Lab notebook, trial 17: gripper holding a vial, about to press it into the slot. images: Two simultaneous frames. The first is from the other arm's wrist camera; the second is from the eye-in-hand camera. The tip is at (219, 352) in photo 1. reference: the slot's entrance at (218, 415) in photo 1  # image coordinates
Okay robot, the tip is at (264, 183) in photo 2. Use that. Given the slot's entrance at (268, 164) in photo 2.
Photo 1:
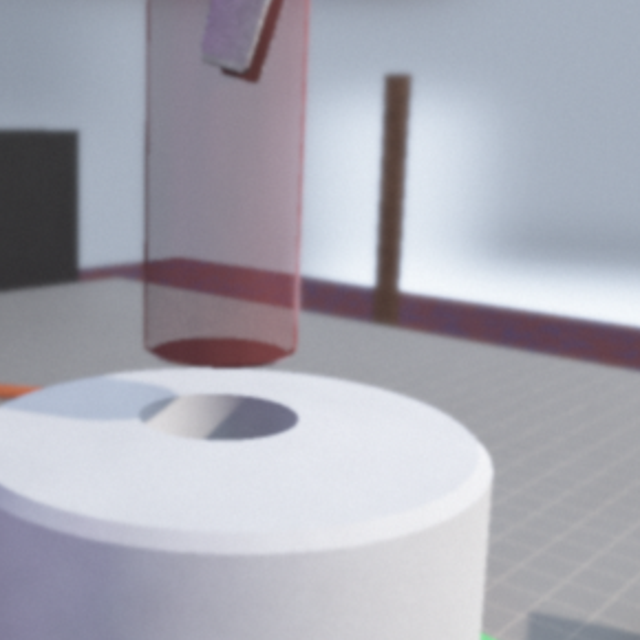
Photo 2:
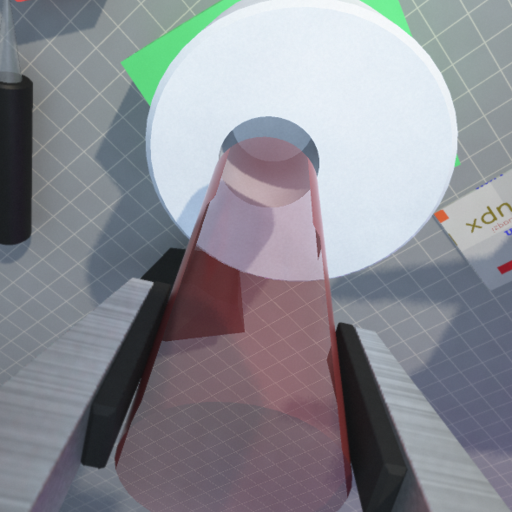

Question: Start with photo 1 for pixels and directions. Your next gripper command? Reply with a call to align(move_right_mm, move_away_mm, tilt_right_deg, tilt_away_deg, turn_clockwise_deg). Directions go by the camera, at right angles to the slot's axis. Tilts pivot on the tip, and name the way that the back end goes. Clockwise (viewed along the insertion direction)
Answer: align(0.1, -0.4, 0, 0, 0)
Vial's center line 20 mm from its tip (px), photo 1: (223, 219)
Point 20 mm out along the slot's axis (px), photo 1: (221, 285)
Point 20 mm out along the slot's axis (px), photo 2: (264, 208)
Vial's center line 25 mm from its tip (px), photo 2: (257, 253)
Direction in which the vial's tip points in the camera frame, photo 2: [0.06, -0.46, 0.88]
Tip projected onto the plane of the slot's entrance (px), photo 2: (267, 164)
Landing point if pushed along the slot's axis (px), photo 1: (218, 414)
